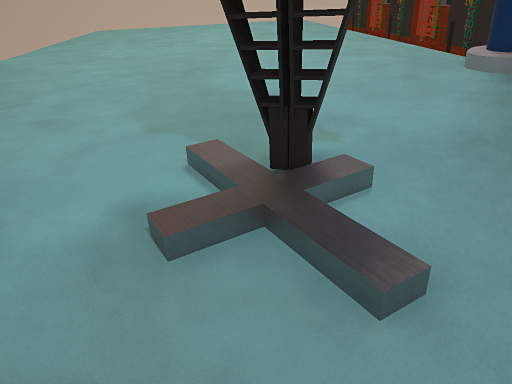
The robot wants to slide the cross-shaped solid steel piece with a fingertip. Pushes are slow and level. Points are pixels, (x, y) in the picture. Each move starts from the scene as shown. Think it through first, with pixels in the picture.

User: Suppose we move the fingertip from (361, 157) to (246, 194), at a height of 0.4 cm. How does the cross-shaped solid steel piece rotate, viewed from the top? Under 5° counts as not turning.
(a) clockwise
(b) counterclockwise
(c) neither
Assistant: Center of mass: (270, 198)
Looking along the push, its line passes 1.4 cm right of the center of mass.
Pushing on the right turns it counterclockwise.
Answer: b

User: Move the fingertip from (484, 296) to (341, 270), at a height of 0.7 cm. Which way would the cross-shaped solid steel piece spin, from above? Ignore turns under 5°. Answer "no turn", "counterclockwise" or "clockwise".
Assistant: Center of mass: (270, 198)
Looking along the push, its line passes 4.4 cm left of the center of mass.
Pushing on the left turns it clockwise.
Answer: clockwise

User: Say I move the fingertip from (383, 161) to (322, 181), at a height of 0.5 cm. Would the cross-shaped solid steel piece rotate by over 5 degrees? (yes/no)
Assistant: Center of mass: (270, 198)
Looking along the push, its line passes 0.2 cm right of the center of mass.
That leaves almost no lever to turn it.
Answer: no

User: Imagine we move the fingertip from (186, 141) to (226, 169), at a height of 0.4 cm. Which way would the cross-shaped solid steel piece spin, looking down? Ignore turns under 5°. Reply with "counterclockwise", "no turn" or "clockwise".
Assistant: Center of mass: (270, 198)
The line of the push goes through the center of mass.
That leaves almost no lever to turn it.
Answer: no turn
